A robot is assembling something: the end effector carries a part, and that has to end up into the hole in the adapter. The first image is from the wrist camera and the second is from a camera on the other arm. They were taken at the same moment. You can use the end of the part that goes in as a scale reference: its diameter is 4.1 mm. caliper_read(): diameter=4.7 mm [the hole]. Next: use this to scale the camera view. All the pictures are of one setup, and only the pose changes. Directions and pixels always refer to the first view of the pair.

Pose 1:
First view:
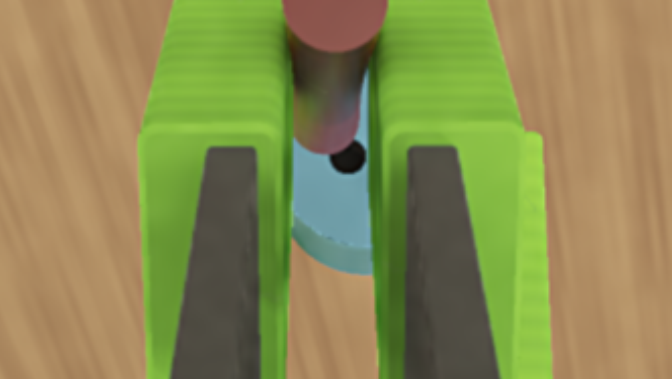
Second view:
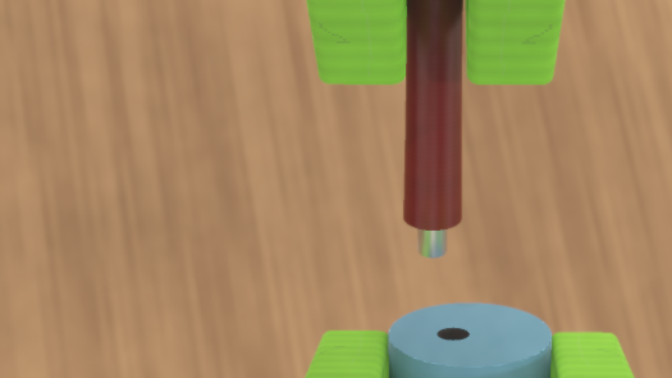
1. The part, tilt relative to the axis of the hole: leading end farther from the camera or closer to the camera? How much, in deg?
Farther, 9°
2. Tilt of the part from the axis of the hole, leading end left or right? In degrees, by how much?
Left, 1°
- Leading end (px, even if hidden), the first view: (323, 125)

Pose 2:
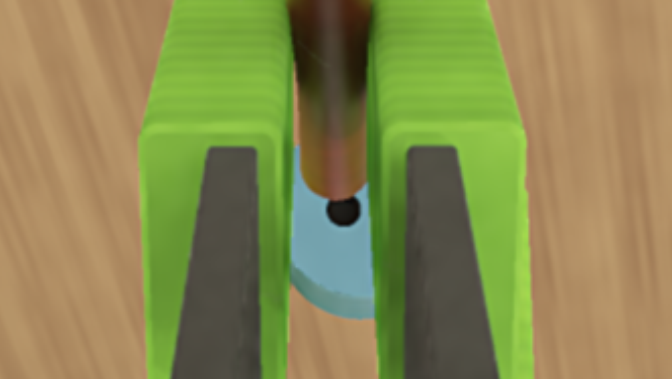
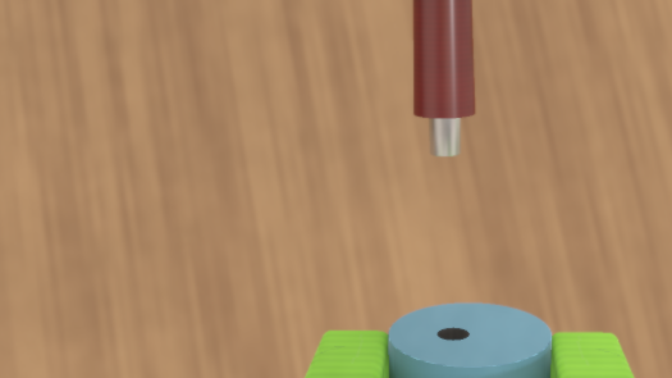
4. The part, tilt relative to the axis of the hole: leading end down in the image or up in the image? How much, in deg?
Down, 1°
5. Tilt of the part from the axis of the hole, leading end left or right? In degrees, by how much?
Right, 1°
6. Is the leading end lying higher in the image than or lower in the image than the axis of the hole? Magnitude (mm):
Lower, 3 mm
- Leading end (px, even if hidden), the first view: (336, 178)

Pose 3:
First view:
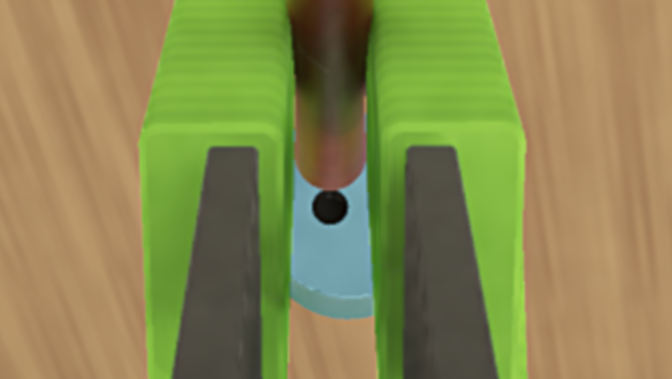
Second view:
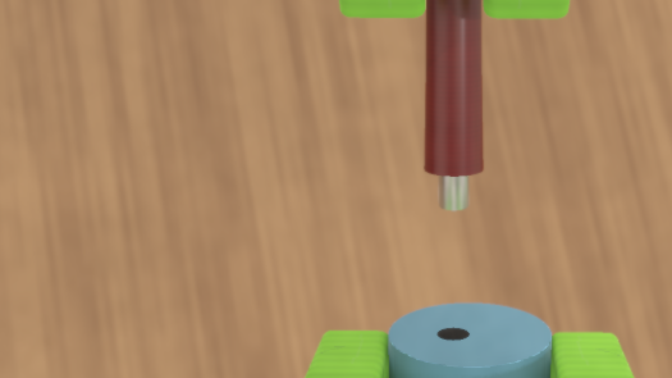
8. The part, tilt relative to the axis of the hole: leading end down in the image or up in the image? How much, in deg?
0°
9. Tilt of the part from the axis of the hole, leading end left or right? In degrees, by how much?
0°
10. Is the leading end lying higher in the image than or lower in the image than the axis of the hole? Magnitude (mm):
0 mm
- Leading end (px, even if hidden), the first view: (330, 167)
